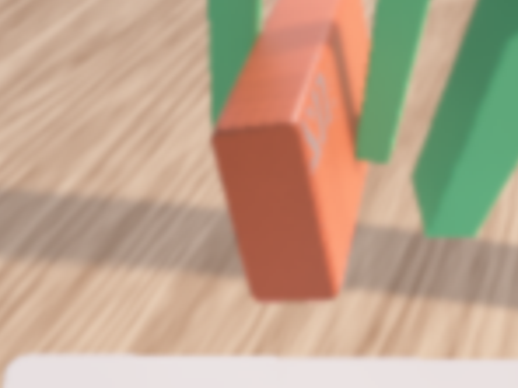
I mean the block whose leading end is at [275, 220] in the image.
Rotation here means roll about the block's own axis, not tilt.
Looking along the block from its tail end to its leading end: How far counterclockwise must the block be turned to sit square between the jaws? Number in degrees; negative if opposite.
16
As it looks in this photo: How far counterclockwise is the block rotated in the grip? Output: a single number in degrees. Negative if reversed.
16
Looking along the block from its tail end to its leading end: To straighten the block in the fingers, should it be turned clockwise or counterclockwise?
counterclockwise
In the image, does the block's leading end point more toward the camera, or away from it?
toward
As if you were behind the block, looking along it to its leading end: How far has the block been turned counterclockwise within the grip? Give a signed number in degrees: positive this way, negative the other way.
-16
